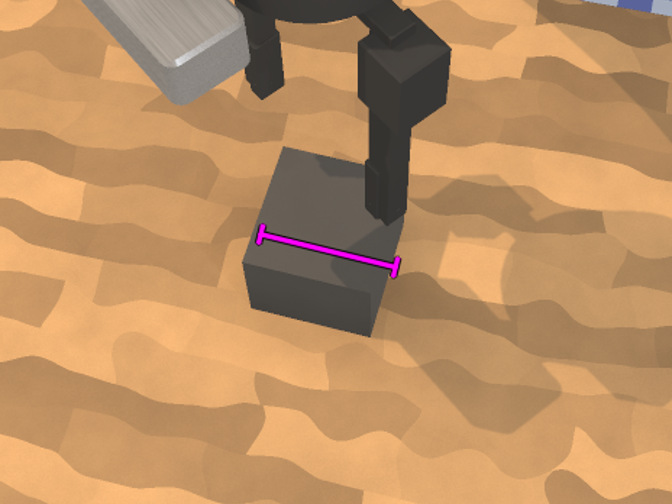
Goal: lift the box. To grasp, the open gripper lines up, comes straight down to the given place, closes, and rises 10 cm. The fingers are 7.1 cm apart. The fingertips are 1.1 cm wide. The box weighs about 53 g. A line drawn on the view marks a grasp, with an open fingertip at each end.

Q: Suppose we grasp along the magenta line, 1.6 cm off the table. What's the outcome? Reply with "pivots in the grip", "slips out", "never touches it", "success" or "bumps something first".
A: success
